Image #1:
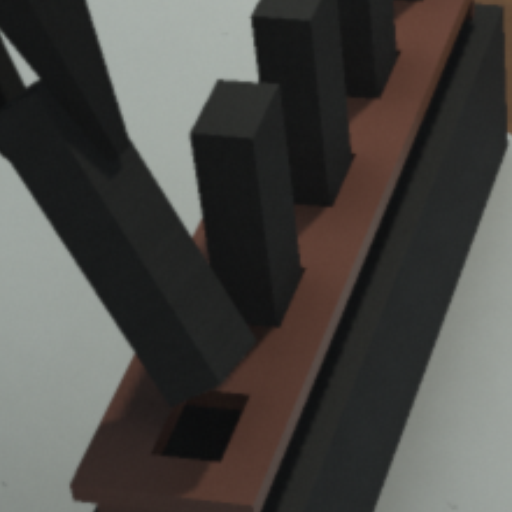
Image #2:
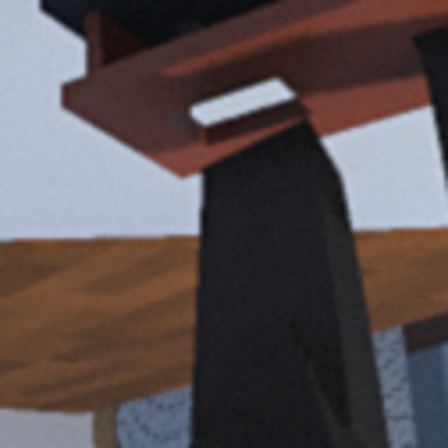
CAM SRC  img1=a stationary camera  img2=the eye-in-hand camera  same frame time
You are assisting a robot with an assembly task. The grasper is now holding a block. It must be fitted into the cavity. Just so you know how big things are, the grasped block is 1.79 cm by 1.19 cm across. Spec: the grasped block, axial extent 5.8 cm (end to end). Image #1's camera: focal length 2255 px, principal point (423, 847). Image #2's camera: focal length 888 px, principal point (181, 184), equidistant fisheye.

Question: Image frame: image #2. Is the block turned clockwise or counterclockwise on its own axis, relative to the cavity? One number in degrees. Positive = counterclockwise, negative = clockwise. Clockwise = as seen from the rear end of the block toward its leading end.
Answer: -1
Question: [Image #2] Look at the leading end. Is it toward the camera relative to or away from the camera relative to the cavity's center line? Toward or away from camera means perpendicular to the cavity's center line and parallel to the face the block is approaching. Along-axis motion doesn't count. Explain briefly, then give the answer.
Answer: Image #2: leading end at (272, 171), cavity at (239, 115)
Image #1: leading end at (214, 374), cavity at (201, 424)
Let g be the gap along the axis, d the offset away from image #2's camera, and s the offset to the right in image #2
s ≈ 4.1 mm
In image #2 it looks 8.9 mm out along the axis: 0.89 g + 0.45 d - 0.01 s = 8.9
In image #1 it looks 8.5 mm out along the axis: 0.78 g - 0.46 d + 0.42 s = 8.5
Solving: g = 9.4 mm, d = 1.2 mm
Answer: away
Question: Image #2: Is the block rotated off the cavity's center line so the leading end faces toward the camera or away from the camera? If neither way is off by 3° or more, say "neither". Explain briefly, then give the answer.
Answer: If it were straight, the block would be seen about 67° from end-on
It's seen about 33° from end-on
Its rear end leans 67 - 33 = 34° toward the camera, so its leading end points away from the camera
Answer: away
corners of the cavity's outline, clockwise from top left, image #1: (181, 387), (250, 394), (220, 462), (150, 454)
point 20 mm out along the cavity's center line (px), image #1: (186, 336)
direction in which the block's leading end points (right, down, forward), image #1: [0.50, 0.76, 0.41]
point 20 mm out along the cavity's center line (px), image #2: (251, 237)
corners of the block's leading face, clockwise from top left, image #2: (201, 166), (307, 116), (342, 175), (239, 222)
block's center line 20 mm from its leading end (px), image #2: (279, 253)
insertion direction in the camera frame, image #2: [-0.06, -0.92, 0.39]
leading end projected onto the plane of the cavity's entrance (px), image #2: (266, 116)
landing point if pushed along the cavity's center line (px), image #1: (220, 414)
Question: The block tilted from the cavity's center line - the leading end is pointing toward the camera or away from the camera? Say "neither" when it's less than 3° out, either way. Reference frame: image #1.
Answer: toward
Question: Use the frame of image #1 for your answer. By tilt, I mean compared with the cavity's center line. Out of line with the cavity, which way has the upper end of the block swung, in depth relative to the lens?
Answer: Away from the lens
